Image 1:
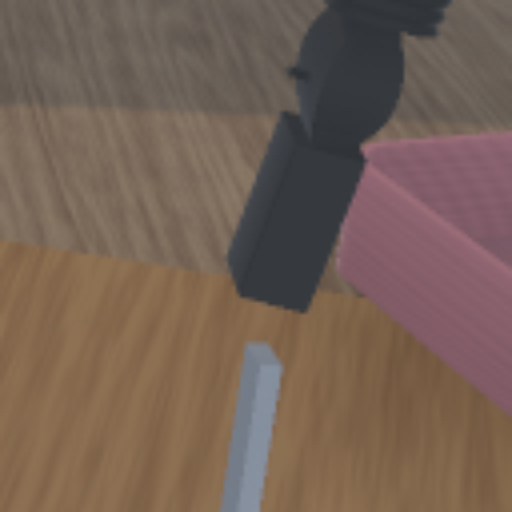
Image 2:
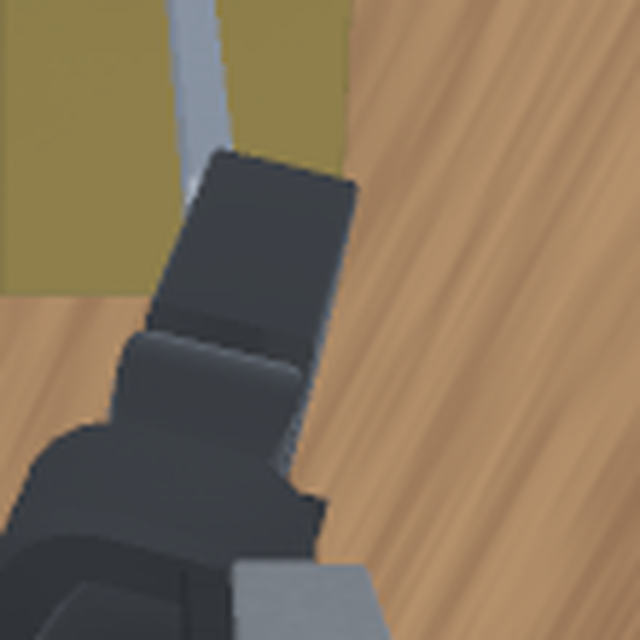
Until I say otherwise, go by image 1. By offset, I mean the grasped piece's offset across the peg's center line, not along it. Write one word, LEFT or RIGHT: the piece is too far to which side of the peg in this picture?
LEFT

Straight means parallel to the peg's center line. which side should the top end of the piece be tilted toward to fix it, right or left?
left

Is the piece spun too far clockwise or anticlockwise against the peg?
clockwise

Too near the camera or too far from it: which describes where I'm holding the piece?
Too near the camera.

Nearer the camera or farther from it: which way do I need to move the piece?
Farther from it.

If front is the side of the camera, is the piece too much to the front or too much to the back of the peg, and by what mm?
Too much to the front, 5 mm.
